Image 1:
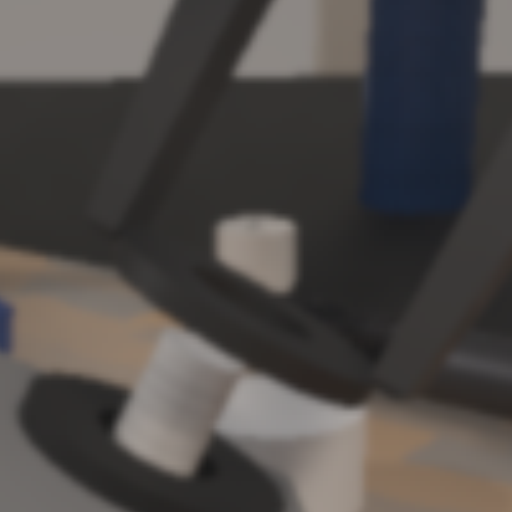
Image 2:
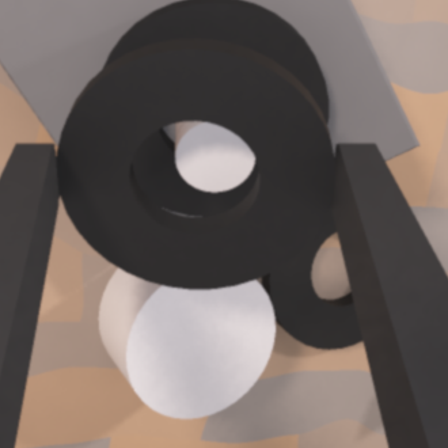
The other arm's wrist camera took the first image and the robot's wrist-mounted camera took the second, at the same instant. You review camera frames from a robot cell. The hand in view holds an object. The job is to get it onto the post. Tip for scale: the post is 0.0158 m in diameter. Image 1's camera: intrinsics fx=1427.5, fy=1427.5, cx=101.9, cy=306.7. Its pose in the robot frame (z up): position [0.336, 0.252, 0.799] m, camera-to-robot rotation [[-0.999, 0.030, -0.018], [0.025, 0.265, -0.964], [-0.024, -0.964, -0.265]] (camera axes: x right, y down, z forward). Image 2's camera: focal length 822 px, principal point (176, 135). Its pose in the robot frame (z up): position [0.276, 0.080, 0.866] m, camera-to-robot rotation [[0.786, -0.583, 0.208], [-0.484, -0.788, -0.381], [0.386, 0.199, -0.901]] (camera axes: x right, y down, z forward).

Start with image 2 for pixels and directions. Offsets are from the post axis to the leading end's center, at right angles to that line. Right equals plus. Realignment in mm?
4 mm

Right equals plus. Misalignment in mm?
-4 mm

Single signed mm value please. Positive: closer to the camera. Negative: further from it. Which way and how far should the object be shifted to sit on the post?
-2

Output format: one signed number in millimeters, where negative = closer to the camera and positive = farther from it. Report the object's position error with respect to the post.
-2

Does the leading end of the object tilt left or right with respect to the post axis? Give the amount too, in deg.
4 degrees right

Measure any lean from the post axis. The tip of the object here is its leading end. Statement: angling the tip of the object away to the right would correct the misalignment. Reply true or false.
false

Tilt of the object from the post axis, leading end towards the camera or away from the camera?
Towards

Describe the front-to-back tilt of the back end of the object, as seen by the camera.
Leaning away from the camera
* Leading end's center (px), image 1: (236, 328)
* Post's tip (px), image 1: (204, 350)
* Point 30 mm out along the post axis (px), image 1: (280, 198)
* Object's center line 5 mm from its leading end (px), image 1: (251, 304)
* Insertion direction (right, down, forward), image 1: [-0.42, 0.88, 0.23]
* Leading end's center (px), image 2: (195, 164)
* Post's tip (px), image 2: (215, 157)
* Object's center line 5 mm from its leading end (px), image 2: (194, 178)
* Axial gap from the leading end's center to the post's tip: 7 mm
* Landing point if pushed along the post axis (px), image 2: (194, 148)
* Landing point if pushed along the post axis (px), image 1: (219, 362)

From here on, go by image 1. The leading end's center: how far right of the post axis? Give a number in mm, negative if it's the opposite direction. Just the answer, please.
+3

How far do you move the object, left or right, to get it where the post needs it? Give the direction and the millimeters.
3 mm left
